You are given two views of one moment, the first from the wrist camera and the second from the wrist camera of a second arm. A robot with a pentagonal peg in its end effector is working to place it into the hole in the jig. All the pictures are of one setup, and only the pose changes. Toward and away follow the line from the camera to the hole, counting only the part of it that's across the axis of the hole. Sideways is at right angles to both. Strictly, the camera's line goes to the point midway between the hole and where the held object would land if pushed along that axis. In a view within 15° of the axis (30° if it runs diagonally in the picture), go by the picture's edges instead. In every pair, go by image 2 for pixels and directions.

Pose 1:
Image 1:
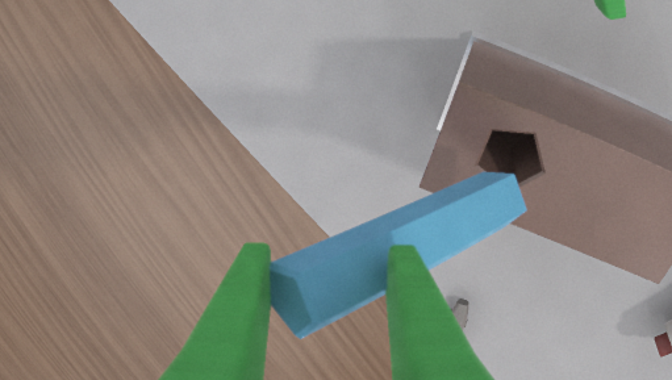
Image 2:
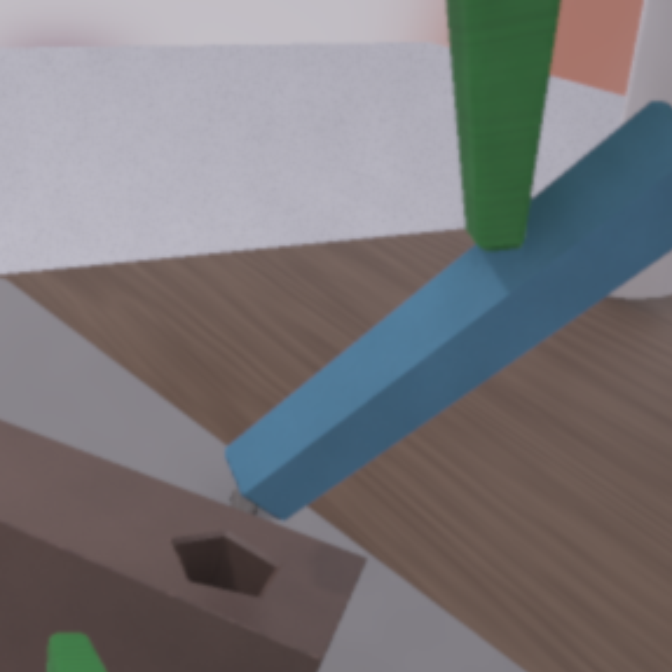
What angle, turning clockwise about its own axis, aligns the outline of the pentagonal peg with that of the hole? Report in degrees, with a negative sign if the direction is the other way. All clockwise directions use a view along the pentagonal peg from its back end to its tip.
+14
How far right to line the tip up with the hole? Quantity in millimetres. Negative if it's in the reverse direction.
-0.5
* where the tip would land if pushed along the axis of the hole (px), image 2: [232, 548]
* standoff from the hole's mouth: 15.0 mm

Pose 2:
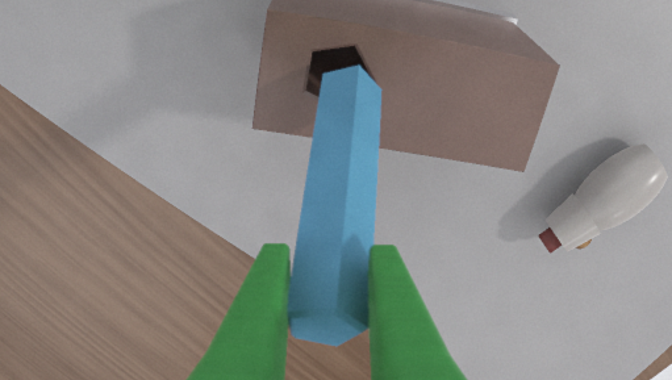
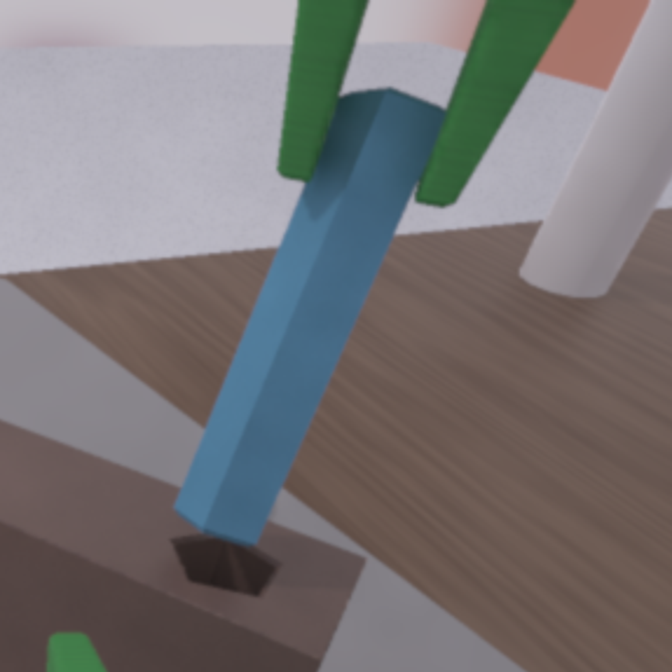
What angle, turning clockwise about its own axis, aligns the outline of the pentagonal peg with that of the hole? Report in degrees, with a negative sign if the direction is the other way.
+11
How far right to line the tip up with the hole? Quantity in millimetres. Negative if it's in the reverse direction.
+3.5
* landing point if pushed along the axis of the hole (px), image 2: [208, 553]
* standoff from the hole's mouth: 5.8 mm

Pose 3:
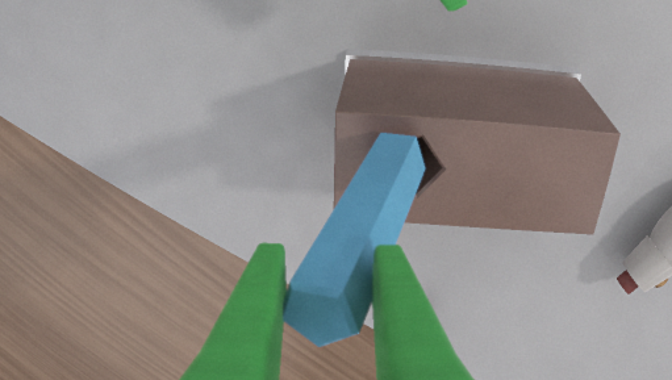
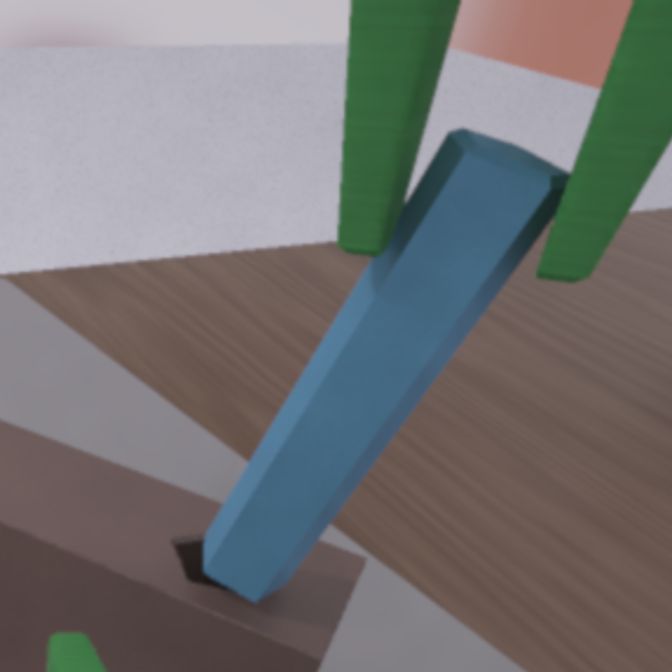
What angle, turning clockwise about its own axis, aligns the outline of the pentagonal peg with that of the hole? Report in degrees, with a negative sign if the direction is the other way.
-16
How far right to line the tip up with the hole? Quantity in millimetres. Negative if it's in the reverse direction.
-2.8
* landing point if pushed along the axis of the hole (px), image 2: [234, 580]
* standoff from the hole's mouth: 2.2 mm

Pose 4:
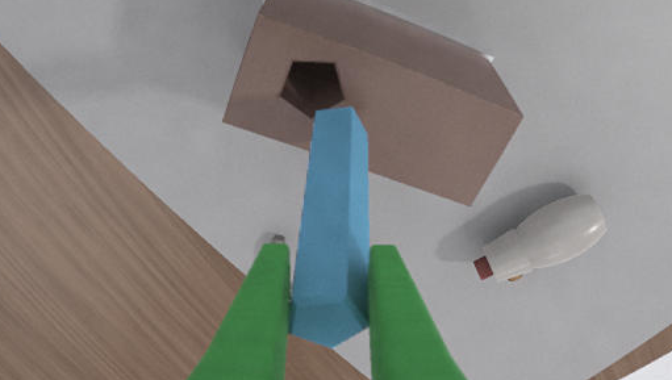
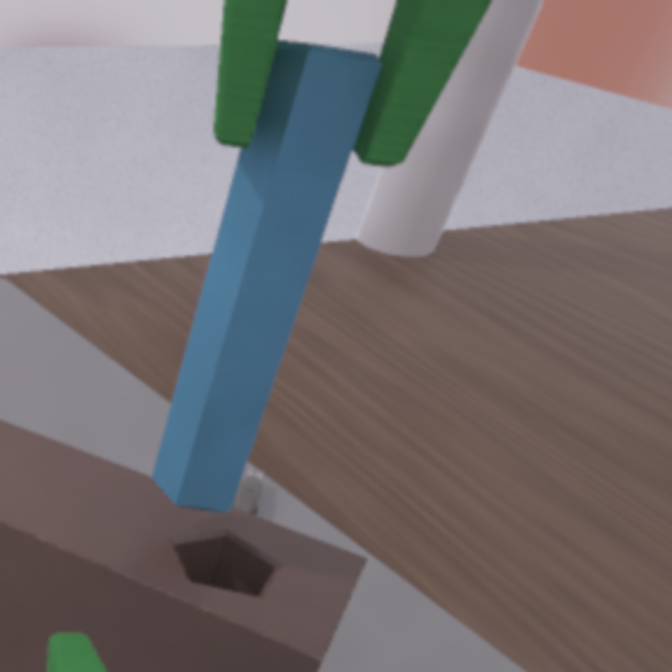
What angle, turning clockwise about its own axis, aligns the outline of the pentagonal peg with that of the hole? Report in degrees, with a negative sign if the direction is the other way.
+12
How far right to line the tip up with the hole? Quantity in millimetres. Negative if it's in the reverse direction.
+9.5
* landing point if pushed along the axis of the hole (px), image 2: [184, 528]
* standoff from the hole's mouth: 8.1 mm
